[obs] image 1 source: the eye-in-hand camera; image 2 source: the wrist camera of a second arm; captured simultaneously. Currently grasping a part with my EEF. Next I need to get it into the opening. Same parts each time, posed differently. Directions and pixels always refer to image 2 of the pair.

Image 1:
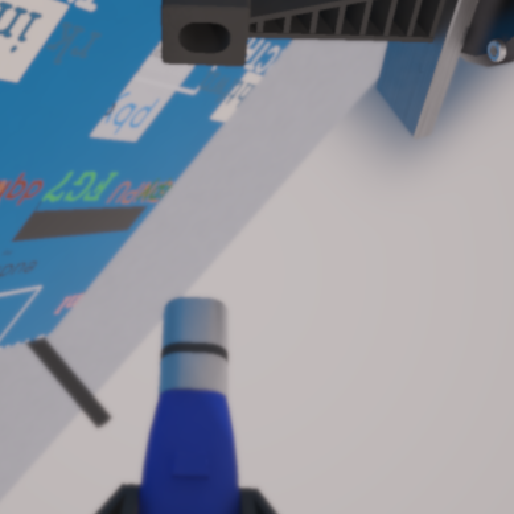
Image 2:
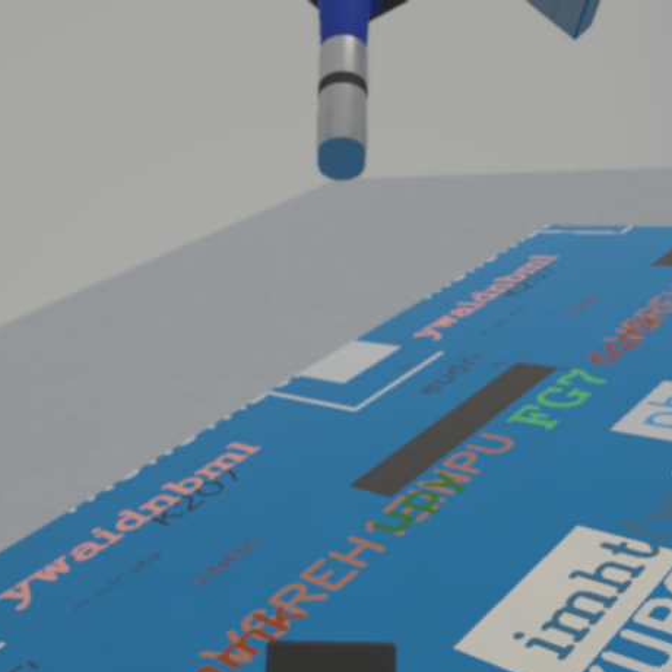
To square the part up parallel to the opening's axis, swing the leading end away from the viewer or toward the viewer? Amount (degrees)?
0 deg
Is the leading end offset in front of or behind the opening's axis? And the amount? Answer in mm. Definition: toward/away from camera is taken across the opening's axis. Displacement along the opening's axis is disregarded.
In front, 0.1 mm
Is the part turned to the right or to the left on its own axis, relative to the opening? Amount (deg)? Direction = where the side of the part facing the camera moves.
0 deg
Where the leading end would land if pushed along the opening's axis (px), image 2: [332, 647]

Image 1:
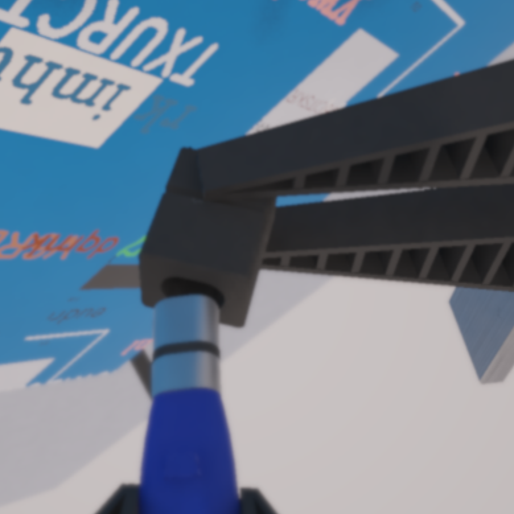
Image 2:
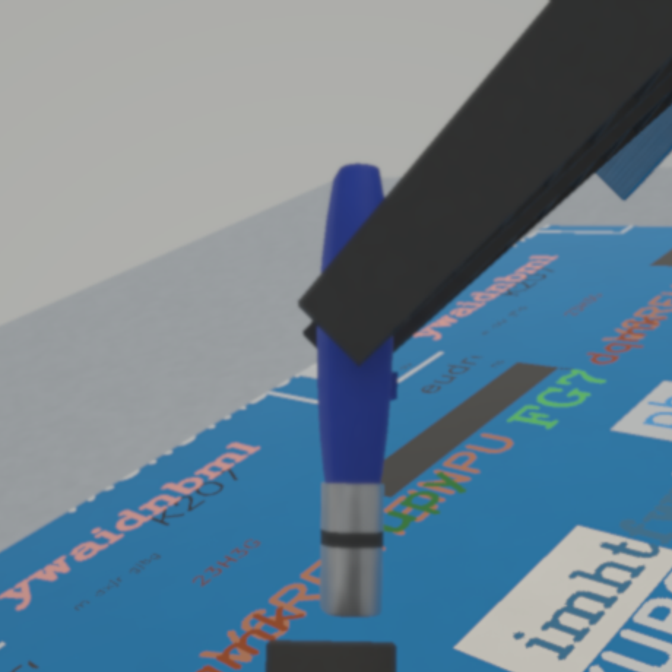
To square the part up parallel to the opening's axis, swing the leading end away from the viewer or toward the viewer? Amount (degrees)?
Toward, 16 deg
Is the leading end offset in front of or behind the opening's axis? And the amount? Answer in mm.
0.0 mm
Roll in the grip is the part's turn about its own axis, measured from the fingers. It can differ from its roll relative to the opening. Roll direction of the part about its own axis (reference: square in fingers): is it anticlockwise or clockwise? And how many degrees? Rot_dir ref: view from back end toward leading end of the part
Anticlockwise, 12 deg
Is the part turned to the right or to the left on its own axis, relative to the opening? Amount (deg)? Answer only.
Right, 12 deg
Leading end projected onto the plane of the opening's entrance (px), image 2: [349, 647]

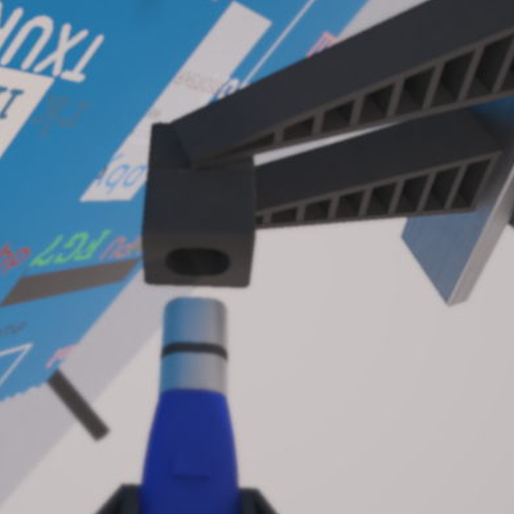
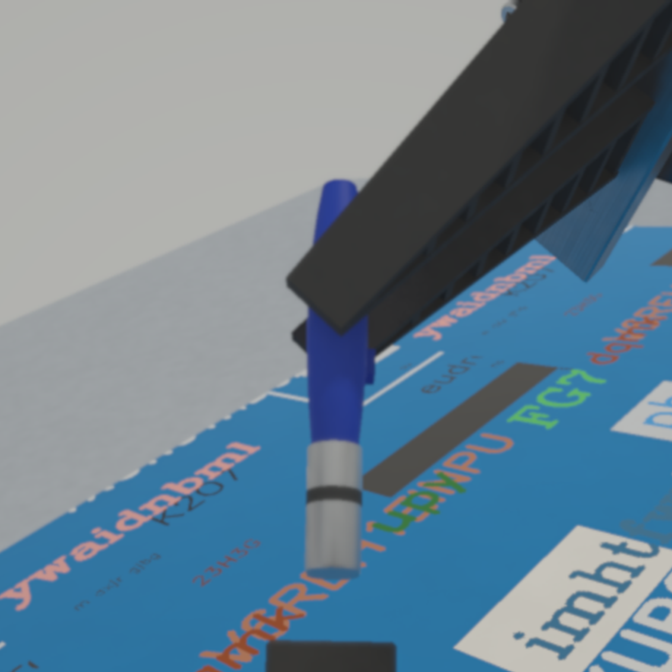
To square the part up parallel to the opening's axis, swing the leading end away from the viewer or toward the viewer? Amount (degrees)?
0 deg
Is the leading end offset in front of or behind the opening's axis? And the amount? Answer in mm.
0.0 mm
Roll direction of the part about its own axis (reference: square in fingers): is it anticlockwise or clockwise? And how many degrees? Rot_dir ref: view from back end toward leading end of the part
0 deg
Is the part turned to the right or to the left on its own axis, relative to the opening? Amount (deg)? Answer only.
0 deg
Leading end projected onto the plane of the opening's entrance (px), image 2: [331, 647]

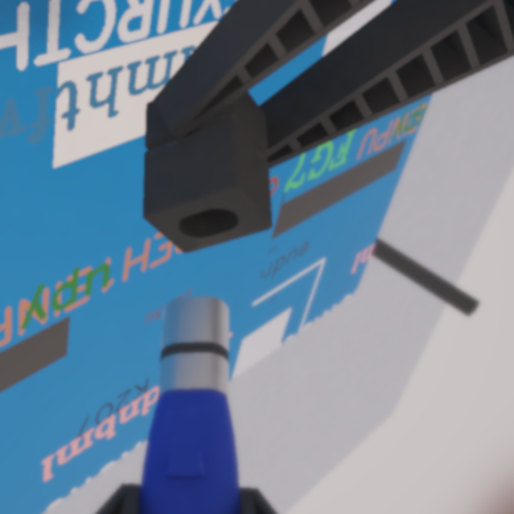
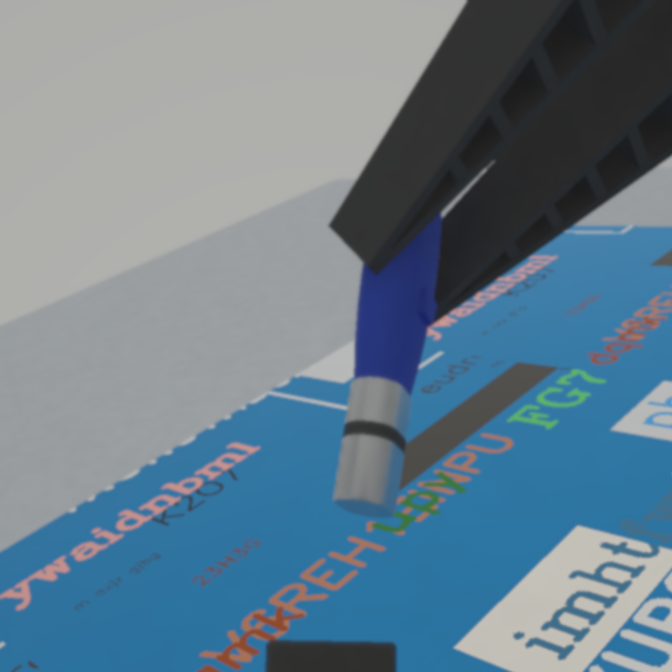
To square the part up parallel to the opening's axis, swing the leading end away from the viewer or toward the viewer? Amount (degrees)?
Toward, 2 deg
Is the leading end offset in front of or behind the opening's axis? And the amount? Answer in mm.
Behind, 0.4 mm
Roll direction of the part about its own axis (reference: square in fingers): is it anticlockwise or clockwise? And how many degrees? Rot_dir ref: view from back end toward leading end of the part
Anticlockwise, 9 deg
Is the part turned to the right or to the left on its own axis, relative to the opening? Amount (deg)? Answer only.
Left, 22 deg
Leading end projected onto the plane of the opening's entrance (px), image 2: [362, 648]
